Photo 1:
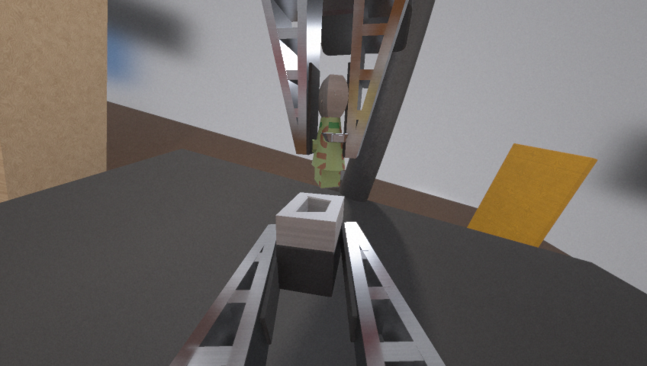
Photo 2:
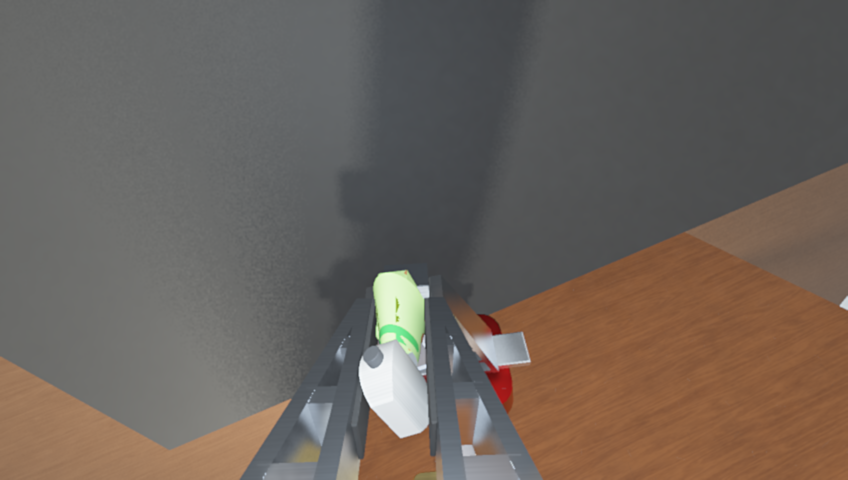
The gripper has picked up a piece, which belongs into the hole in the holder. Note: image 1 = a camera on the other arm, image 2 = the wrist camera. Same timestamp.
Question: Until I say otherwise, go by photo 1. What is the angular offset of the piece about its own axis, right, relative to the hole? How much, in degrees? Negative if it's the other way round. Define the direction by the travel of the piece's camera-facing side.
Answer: 22
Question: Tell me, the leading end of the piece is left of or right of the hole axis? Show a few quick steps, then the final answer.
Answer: Tip at [327, 184], hole at [314, 204]
Gap along the axis ≈ 1.5 mm
Pushed straight in, it lands at [326, 188]
Its miss has a component of 11.2 px right
Scale that way ≈ 2.74 px/mm
Offset = 11.2 / 2.74 = 4.1 mm
Answer: Right
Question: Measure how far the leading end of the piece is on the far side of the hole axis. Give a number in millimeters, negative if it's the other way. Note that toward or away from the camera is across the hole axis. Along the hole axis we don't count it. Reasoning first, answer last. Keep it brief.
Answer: Photo 1: tip at [327, 184], hole at [314, 204]
Photo 2: tip at [402, 285], hole at [406, 331]
Let g be the gap along the axis, d the offset away from photo 1's camera, and s the offset to the right in photo 1
s ≈ 4.1 mm
In photo 1 it looks 8.2 mm out along the axis: 0.95 g + 0.33 d - 0.01 s = 8.2
In photo 2 it looks -13.3 mm out along the axis: 0.73 g - 0.65 d - 0.18 s = -13.3
Solving: g = 1.4 mm, d = 20.9 mm
Answer: 20.9
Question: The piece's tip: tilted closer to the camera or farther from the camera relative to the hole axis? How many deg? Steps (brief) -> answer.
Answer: If it were straight, the piece would be seen about 76° from end-on
It's seen about 76° from end-on
Its back end leans 76 - 76 = 0°
Answer: 0°
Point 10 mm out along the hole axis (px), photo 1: [315, 173]
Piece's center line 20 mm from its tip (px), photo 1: [329, 134]
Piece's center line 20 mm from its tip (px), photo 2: [400, 336]
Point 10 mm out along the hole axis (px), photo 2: [406, 355]
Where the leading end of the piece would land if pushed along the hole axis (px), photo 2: [402, 282]
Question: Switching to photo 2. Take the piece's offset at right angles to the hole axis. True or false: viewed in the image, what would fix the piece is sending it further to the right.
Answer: True
